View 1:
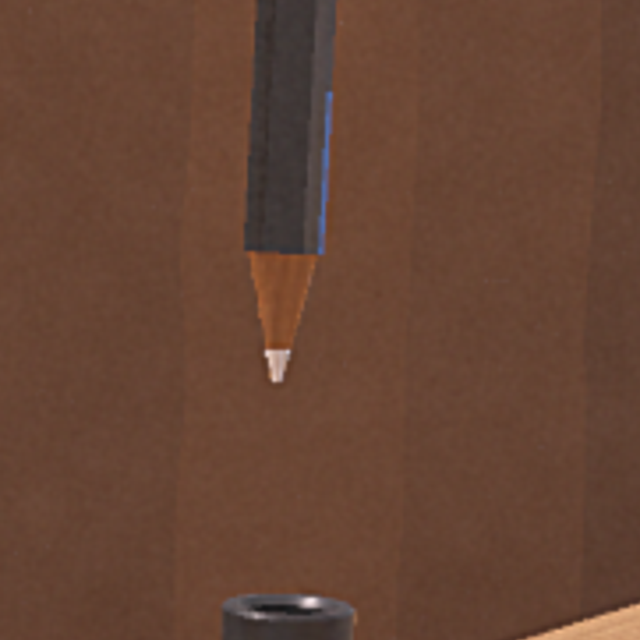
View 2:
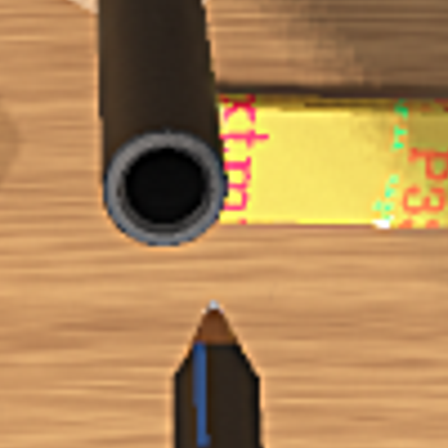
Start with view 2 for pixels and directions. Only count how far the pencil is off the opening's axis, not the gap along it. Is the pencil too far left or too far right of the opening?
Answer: right

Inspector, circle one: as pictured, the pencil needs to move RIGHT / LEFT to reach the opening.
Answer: Left

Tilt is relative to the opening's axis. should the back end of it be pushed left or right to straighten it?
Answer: right
